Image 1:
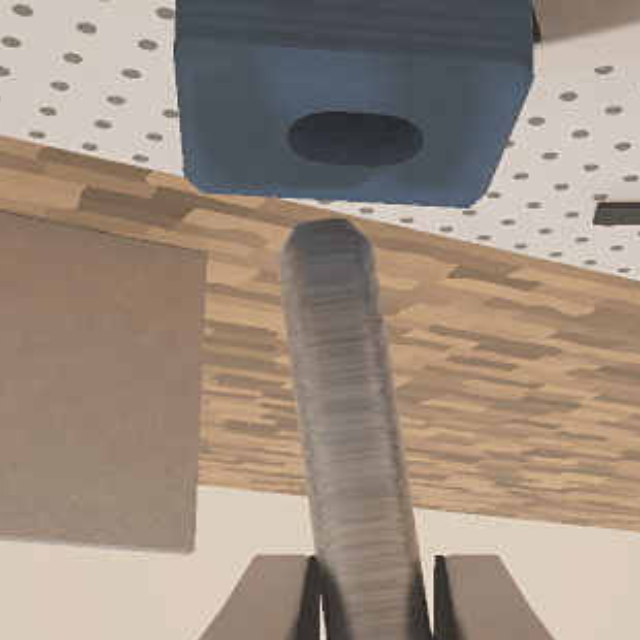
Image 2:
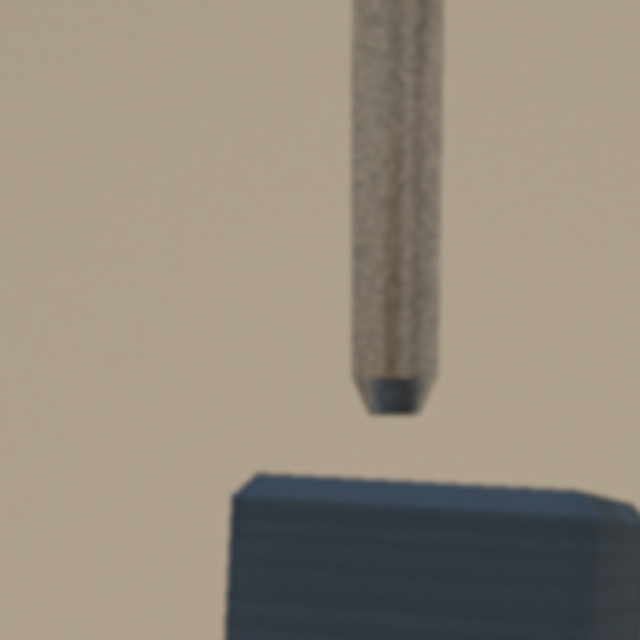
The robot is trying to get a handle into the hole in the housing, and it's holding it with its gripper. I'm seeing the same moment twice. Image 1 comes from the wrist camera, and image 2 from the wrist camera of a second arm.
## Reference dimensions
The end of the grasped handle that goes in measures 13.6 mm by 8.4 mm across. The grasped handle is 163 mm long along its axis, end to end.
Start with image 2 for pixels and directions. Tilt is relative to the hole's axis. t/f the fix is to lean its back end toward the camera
false
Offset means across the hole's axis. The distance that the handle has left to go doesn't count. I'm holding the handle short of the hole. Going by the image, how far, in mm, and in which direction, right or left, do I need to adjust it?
9.0 mm, right
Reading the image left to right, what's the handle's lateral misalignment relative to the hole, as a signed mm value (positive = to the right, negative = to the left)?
-9.0 mm
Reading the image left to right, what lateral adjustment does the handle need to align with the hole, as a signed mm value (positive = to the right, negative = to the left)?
+9.0 mm
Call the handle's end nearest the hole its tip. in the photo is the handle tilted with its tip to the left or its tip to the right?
right
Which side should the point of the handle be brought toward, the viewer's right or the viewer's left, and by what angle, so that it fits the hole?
The viewer's left, 3°
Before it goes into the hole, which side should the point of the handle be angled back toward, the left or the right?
It should be angled back toward the left.
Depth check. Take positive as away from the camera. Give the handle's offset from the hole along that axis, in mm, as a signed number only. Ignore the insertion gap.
+6.2
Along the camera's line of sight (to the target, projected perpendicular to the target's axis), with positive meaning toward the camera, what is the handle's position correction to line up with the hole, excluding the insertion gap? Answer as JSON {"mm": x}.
{"mm": 6.2}
